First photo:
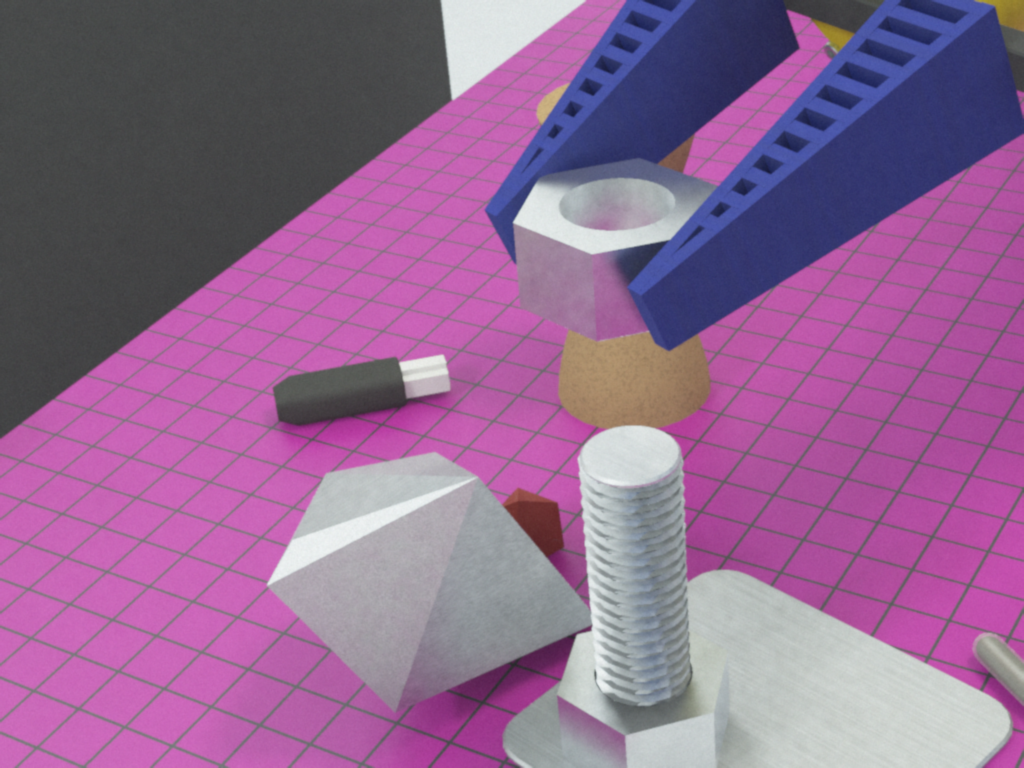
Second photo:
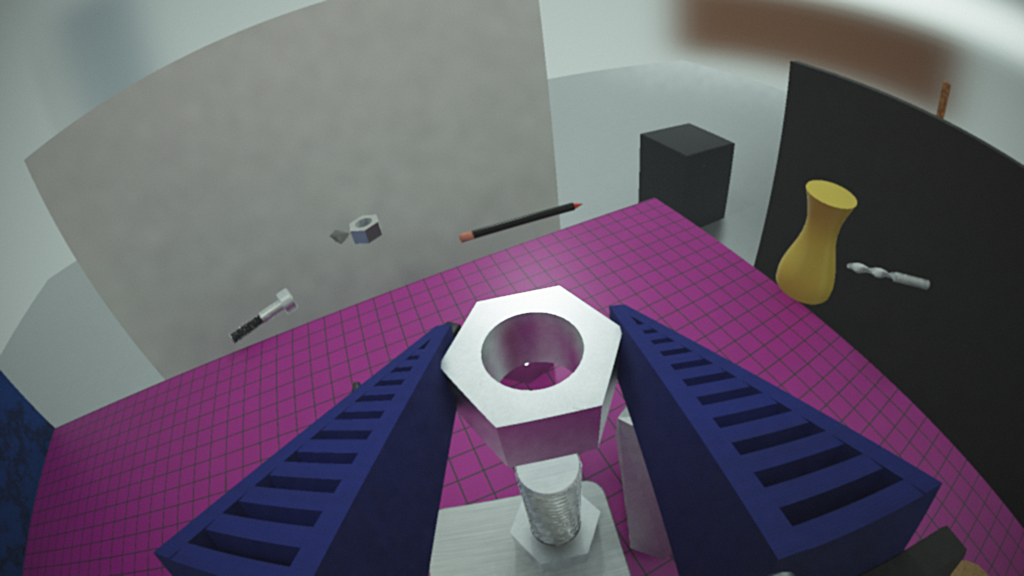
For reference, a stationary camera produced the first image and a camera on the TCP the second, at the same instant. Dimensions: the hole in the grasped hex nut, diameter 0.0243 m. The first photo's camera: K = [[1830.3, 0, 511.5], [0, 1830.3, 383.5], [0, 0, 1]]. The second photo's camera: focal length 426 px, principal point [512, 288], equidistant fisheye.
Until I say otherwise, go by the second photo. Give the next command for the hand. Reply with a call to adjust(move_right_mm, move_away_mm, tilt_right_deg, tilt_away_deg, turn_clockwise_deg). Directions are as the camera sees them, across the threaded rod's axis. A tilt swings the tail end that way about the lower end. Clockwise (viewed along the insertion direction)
adjust(0.0, 0.0, 0, 1, 0)
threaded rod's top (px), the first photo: [630, 453]
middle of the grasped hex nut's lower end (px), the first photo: [620, 289]
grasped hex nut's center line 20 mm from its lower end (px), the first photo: [616, 205]
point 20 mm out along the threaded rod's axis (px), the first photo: [625, 378]
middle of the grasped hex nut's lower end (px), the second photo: [538, 396]
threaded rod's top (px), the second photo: [547, 465]
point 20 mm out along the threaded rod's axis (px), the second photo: [544, 437]
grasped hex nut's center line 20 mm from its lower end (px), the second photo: [532, 349]
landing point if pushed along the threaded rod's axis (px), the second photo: [547, 465]
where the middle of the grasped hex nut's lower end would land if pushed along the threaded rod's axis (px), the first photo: [630, 453]
